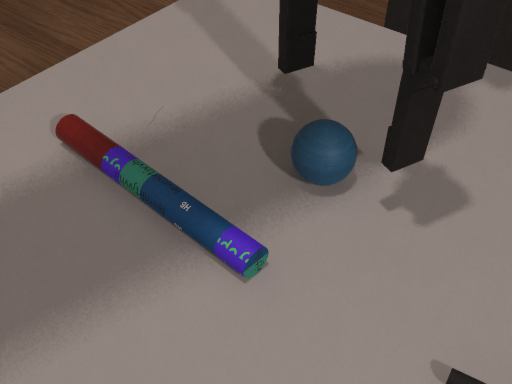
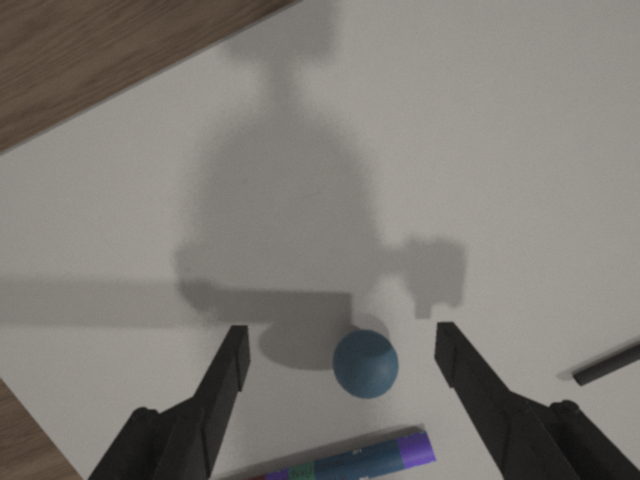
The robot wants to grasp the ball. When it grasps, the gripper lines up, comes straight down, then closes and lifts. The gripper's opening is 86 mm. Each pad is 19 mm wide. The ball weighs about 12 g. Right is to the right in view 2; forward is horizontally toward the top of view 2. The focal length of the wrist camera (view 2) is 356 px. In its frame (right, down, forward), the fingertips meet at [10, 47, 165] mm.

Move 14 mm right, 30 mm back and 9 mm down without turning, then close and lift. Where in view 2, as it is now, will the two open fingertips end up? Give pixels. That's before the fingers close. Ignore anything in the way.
[282, 385] and [451, 382]

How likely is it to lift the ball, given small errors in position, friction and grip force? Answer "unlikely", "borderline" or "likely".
borderline

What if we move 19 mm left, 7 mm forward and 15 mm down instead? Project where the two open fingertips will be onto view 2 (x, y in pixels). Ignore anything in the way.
[216, 313] and [388, 310]

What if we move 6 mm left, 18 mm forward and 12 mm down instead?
[239, 297] and [418, 294]

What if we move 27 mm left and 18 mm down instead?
[202, 323] and [371, 320]

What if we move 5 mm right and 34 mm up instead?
[245, 393] and [476, 389]

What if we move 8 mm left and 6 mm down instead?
[234, 336] and [414, 333]

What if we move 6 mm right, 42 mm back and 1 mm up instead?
[266, 421] and [441, 418]
